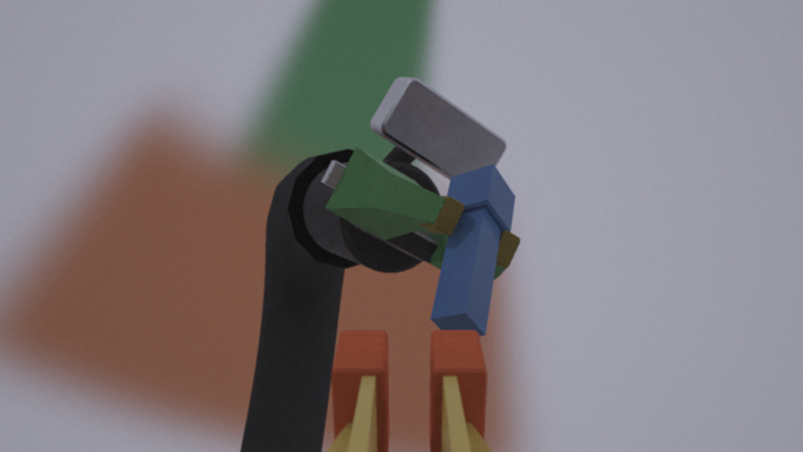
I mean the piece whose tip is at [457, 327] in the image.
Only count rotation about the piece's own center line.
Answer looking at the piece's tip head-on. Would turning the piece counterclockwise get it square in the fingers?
Yes
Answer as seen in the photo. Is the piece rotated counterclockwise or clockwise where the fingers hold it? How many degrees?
21 deg clockwise
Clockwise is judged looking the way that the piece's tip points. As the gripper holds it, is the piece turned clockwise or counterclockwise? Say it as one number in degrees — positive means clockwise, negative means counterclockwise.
-21
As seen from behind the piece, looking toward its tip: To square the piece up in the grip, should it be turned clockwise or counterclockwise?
Clockwise
